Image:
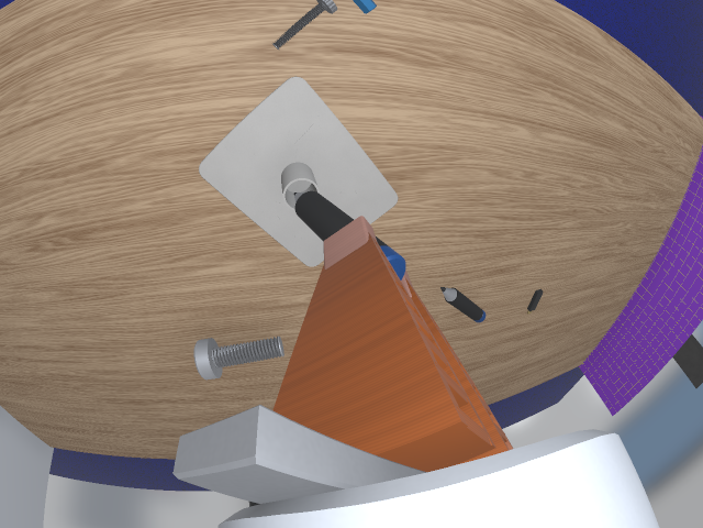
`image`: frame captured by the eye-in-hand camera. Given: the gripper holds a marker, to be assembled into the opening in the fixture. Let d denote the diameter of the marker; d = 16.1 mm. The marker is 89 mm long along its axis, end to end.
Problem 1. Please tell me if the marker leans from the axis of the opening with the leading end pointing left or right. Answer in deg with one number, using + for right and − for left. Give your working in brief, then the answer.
Leading end at (295, 193)
30 mm back along its center line: (317, 213)
If it were straight, that would be at (300, 218)
The difference has a component of 18.4 px right
At about 2.04 px/mm, that's 18.4 / 2.04 = 9.0 mm
Its rear end leans asin(9.0 / 30) = 17° that way, so its leading end points left
Final answer: -17
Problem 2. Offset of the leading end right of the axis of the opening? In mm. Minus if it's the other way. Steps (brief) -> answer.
Leading end at (295, 193), opening at (301, 195)
Gap along the axis ≈ 2.0 mm
Pushed straight in, it lands at (294, 192)
Its miss has a component of 5.6 px left
Scale that way ≈ 1.74 px/mm
Offset = 5.6 / 1.74 = 3.2 mm
Final answer: -3.2
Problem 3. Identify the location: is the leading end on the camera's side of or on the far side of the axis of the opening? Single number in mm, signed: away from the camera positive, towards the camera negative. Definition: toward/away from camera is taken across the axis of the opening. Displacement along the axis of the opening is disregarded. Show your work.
Leading end at (295, 193), opening at (301, 195)
Gap along the axis ≈ 2.0 mm
Pushed straight in, it lands at (294, 192)
Its miss has a component of 4.5 px towards the camera
Scale that way ≈ 1.56 px/mm
Offset = 4.5 / 1.56 = 2.9 mm
Final answer: -2.9
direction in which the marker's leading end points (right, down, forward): [-0.51, -0.50, 0.70]
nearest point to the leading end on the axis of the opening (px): (301, 196)
